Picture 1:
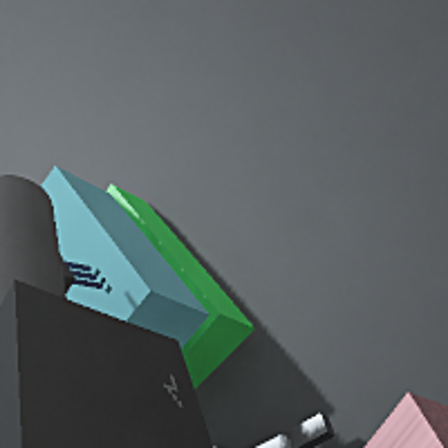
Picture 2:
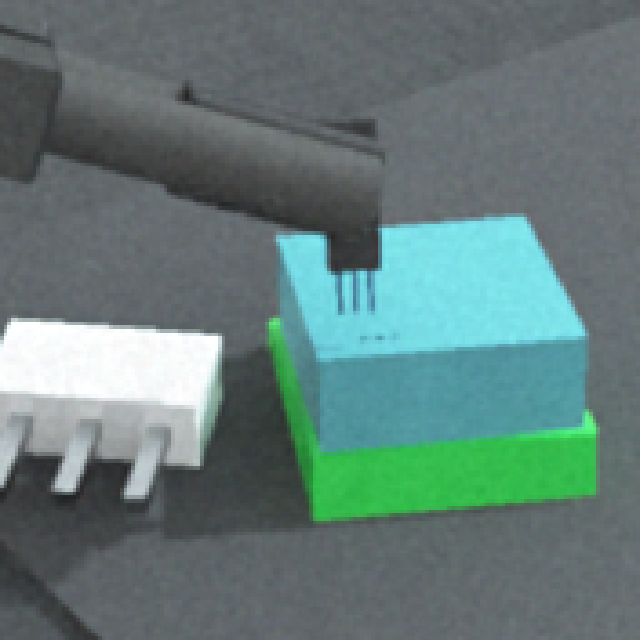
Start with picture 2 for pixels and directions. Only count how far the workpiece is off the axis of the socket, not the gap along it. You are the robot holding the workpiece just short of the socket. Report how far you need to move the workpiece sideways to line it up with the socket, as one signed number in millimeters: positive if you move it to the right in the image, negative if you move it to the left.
+4 mm
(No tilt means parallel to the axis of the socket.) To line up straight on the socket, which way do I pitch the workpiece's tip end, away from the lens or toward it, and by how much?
Away from the lens, 10°
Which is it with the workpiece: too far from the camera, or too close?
Too close to the camera, 2 mm.
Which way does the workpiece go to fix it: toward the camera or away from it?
Away from the camera, 2 mm.
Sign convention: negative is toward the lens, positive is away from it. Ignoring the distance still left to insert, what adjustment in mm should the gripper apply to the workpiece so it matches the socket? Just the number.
2
